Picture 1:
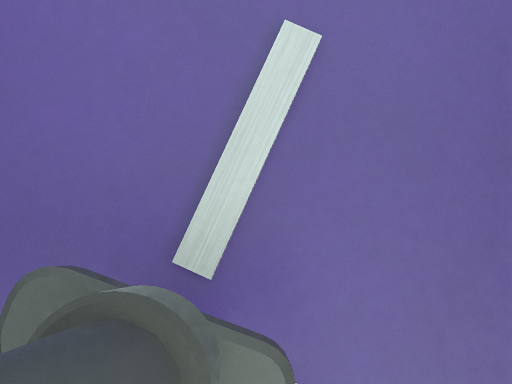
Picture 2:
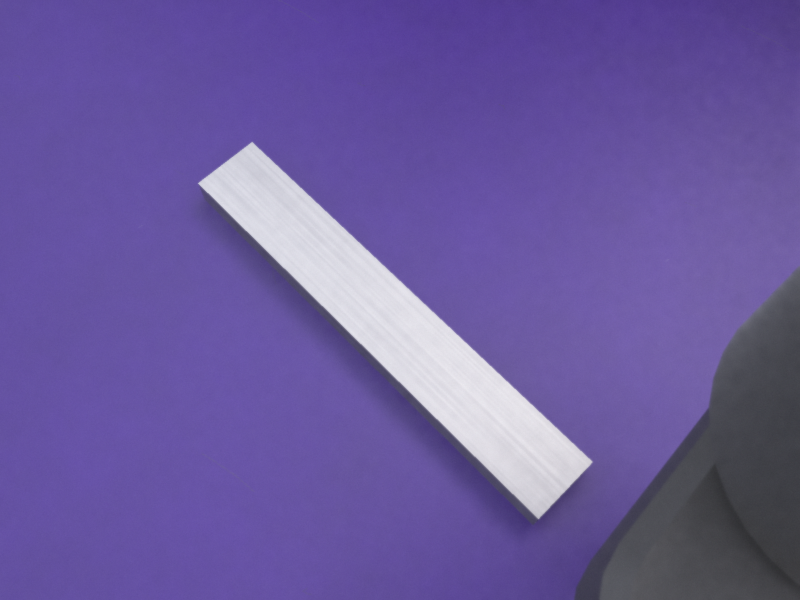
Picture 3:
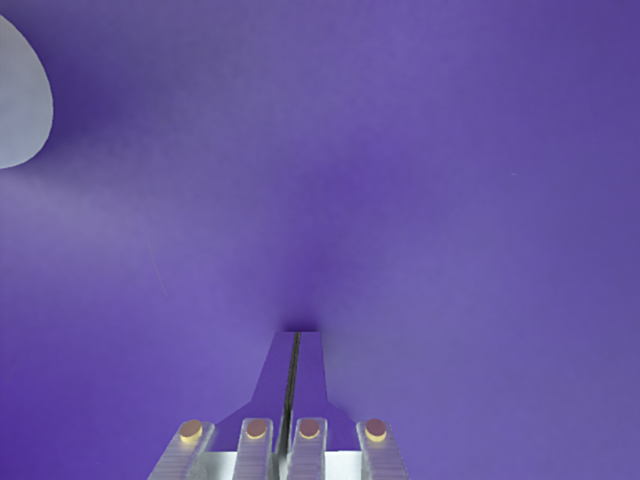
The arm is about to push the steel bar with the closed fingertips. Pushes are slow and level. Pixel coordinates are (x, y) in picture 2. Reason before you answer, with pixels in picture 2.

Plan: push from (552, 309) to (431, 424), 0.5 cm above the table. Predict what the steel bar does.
Center of mass: (382, 319)
Looking along the push, its line passes 4.0 cm left of the center of mass.
Pushing on the left turns it clockwise.
Answer: It slides, and turns clockwise by about 20° (seen from above).
